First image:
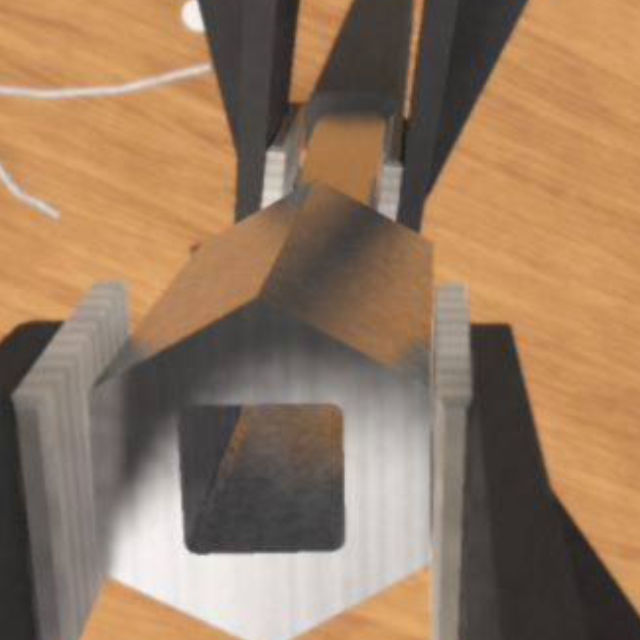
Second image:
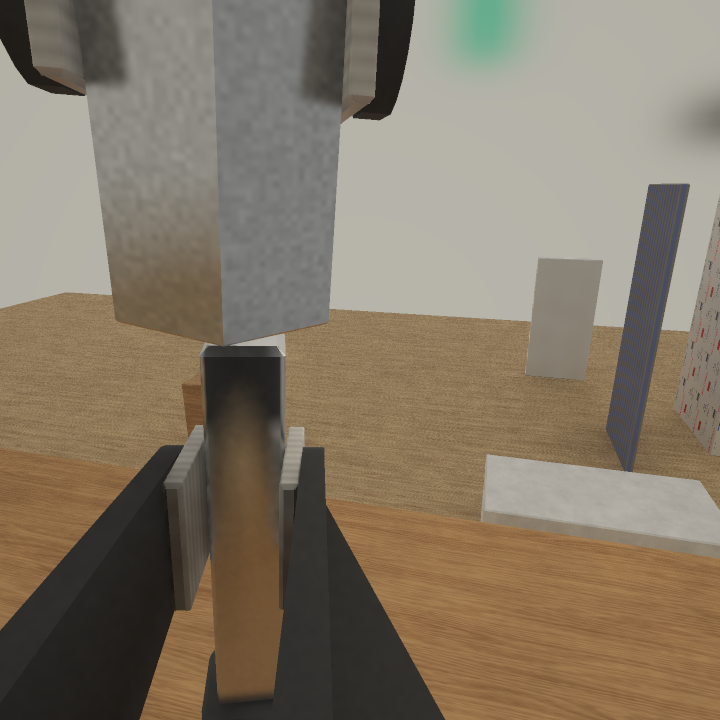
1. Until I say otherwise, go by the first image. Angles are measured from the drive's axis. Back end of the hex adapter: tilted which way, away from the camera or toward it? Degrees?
Toward the camera, 6°
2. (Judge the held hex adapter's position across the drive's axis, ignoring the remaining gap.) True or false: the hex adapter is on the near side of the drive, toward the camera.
True
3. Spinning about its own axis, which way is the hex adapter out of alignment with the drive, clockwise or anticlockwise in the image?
It's out anticlockwise.
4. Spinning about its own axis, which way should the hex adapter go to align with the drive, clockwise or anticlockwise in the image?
It should go clockwise.
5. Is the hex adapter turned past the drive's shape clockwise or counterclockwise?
counterclockwise
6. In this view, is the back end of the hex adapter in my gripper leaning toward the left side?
Yes
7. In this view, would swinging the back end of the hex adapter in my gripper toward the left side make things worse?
Yes
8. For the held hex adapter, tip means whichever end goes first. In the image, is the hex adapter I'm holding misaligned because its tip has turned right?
Yes
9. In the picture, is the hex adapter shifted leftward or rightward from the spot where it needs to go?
It's shifted rightward.
